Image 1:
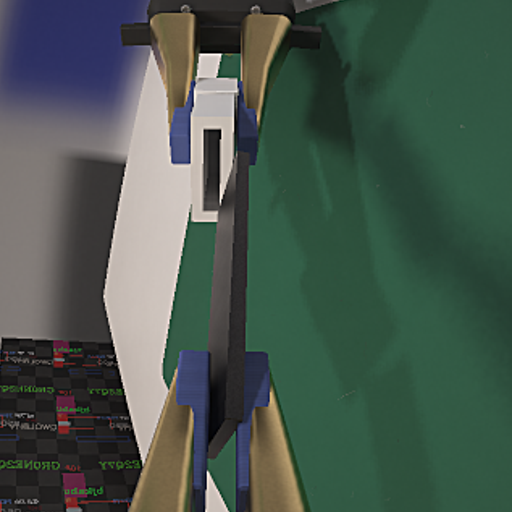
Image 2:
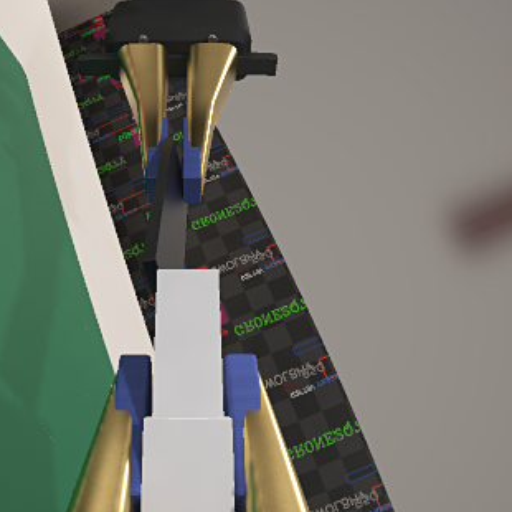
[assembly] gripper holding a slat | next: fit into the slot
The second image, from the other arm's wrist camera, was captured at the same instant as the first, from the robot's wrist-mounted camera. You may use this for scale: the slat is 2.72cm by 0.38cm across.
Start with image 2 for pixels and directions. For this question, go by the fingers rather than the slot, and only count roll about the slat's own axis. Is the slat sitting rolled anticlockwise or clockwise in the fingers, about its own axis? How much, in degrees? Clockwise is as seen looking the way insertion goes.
Clockwise, 12°
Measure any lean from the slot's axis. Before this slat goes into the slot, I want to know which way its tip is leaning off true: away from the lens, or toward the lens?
Toward the lens
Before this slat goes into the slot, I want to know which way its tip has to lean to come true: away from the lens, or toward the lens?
Away from the lens
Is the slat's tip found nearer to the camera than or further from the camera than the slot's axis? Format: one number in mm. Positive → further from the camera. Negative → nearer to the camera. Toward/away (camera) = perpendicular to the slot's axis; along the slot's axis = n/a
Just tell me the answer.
+2.7
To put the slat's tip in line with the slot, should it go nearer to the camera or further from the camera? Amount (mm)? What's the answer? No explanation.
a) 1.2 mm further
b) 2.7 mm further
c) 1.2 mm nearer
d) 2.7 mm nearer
d
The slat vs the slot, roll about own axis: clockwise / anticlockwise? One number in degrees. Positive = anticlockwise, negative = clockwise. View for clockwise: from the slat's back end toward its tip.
-13
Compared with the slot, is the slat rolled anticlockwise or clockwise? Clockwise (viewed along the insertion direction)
Clockwise
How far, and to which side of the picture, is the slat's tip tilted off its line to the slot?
2° to the left
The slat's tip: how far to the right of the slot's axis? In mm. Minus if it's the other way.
-6.8
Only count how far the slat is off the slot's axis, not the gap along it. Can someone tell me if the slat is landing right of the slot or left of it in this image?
It's landing left of it.
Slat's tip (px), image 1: [232, 183]
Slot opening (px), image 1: [211, 171]
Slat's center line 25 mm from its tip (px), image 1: [229, 240]
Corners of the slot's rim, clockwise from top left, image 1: [203, 128], [221, 128], [219, 211], [203, 211]
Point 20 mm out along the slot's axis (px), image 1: [209, 195]
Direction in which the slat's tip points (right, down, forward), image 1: [0.04, -0.83, 0.56]
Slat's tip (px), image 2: [161, 301]
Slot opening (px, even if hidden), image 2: [187, 311]
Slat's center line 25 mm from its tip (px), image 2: [167, 248]
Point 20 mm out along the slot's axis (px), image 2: [187, 248]
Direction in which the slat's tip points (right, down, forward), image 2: [-0.03, 0.65, -0.76]
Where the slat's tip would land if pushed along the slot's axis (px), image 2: [161, 316]
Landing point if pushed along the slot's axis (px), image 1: [232, 178]
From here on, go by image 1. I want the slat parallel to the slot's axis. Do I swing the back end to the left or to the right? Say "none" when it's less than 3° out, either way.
none
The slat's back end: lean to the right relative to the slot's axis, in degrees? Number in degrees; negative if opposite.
-1
